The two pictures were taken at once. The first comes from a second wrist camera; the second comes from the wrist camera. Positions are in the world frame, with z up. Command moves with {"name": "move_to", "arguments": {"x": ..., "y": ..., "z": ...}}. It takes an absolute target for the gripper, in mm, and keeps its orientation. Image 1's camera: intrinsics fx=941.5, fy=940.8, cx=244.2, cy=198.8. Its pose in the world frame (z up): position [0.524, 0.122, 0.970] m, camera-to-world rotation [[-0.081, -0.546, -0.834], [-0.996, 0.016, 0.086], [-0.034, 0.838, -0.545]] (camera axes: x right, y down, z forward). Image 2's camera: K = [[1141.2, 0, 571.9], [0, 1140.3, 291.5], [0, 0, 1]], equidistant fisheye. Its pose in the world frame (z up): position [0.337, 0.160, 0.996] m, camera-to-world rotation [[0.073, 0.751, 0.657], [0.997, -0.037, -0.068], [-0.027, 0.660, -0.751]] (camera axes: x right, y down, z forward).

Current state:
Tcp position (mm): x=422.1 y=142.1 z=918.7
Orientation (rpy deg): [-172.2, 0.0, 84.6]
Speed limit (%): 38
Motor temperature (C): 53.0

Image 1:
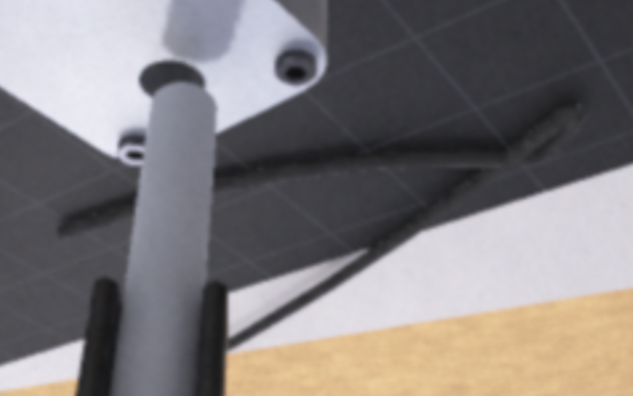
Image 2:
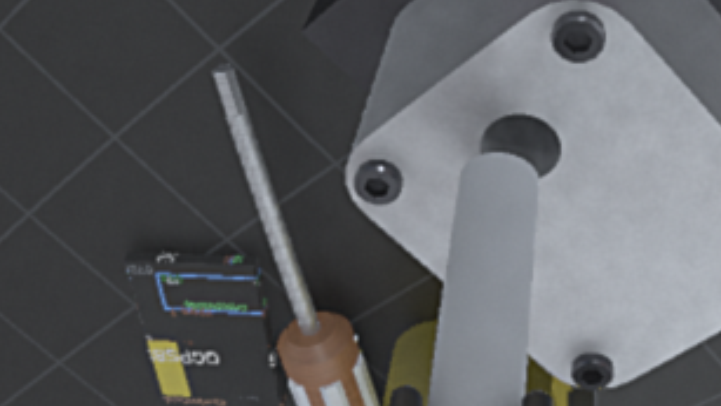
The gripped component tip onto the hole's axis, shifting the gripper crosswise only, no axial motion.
{"name": "move_to", "arguments": {"x": 421.1, "y": 144.5, "z": 918.7}}
